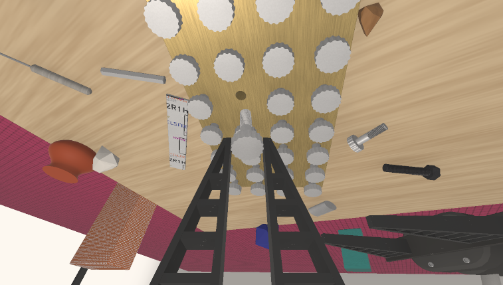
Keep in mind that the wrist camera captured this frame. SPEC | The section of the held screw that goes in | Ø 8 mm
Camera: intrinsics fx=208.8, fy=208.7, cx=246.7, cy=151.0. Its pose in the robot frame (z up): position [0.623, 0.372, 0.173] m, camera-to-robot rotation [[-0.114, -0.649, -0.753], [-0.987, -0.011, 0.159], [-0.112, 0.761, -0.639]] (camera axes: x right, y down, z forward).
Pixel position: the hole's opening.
[240, 95]
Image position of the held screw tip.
[245, 113]
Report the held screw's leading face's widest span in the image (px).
11
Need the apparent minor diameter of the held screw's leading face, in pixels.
9
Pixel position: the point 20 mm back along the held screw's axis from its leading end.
[246, 131]
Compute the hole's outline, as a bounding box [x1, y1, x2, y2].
[235, 90, 246, 100]
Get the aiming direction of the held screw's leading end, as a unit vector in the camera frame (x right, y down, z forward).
[-0.04, -0.70, 0.71]
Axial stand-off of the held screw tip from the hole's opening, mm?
23.7 mm
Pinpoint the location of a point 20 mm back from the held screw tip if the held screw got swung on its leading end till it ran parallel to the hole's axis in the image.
[241, 133]
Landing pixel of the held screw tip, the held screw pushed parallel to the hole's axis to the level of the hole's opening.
[248, 93]
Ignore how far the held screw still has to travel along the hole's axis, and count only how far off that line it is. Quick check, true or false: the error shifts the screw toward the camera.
True
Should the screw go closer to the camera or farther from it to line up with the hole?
Farther
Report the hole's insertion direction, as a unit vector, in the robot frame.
[0.00, 0.00, -1.00]
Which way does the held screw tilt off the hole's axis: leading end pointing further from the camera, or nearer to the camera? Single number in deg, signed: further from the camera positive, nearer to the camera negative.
7
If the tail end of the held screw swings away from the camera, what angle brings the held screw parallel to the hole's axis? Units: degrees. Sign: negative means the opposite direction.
7
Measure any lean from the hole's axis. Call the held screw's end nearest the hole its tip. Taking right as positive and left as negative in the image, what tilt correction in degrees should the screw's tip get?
7°
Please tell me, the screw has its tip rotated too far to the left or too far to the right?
Too far to the left.
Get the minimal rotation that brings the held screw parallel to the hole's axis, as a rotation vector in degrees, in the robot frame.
[-9, -5, 0]
